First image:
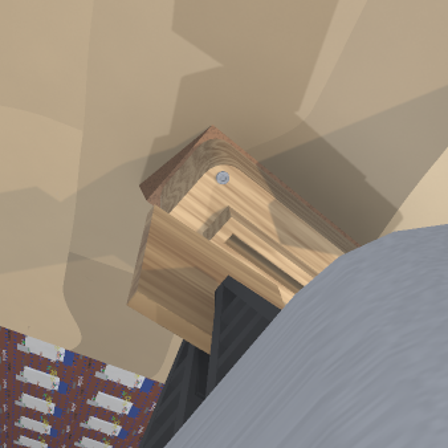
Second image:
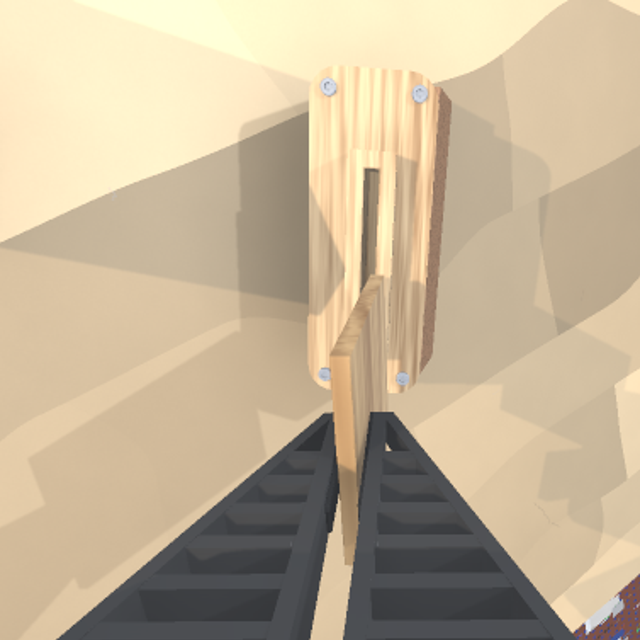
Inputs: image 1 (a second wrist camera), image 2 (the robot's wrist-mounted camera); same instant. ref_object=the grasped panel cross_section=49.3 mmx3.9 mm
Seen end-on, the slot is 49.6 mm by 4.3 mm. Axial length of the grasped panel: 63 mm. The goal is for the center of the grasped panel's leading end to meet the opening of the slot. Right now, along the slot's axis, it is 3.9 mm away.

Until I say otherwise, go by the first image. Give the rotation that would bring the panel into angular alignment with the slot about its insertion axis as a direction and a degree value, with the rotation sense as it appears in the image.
clockwise 4 deg

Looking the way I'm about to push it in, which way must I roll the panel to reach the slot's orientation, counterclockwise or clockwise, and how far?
Clockwise, 4°.
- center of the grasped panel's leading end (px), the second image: x=380, y=356
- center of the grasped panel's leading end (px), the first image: x=214, y=250
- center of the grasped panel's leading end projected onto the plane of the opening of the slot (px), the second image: x=380, y=353
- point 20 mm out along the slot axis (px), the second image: x=363, y=269
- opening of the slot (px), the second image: x=368, y=261
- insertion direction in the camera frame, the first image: [-0.18, -0.39, 0.91]
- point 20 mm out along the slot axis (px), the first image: x=294, y=310

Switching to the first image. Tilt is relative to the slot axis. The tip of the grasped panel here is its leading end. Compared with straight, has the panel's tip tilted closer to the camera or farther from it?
Farther from the camera.

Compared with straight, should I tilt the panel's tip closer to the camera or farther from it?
Closer to the camera.
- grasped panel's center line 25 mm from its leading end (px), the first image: x=218, y=283

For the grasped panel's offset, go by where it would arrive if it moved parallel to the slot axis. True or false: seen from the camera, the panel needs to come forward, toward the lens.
False

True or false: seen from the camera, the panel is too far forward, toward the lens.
True
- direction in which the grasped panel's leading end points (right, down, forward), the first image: [-0.13, -0.28, 0.95]
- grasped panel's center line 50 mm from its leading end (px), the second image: x=356, y=439
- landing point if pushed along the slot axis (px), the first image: x=213, y=245
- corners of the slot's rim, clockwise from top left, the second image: x=364, y=167, x=379, y=169, x=372, y=345, x=358, y=344
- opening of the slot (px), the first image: x=282, y=277
